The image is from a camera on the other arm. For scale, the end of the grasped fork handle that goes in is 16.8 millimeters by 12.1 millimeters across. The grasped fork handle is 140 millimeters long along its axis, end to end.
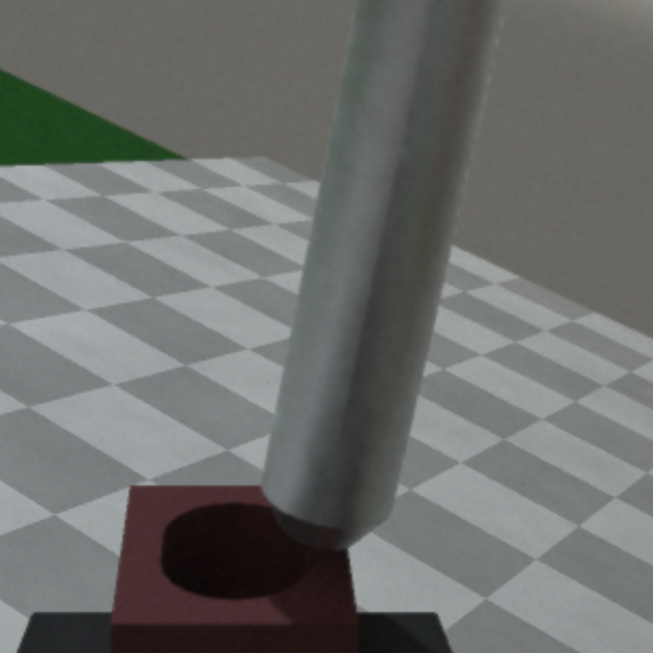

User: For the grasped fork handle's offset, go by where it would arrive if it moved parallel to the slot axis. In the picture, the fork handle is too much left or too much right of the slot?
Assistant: Too much right

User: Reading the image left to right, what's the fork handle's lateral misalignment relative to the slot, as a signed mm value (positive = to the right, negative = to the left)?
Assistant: +8 mm

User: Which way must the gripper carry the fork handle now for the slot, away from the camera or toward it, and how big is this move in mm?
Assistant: Away from the camera, 1 mm.

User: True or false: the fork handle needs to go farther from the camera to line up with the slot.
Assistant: True

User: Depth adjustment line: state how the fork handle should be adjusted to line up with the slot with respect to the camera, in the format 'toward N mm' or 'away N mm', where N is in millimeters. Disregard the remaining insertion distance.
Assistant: away 1 mm

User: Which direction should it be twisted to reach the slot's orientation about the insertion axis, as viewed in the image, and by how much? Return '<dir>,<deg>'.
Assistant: counterclockwise,8

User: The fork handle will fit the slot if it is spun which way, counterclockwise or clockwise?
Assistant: counterclockwise

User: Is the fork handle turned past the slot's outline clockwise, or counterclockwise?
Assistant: clockwise

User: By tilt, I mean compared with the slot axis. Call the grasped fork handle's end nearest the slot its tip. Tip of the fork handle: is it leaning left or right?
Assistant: Left.

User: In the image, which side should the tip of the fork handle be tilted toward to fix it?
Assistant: Right

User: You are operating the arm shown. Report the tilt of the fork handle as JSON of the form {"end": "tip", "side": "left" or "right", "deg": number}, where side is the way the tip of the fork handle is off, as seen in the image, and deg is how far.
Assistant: {"end": "tip", "side": "left", "deg": 10}
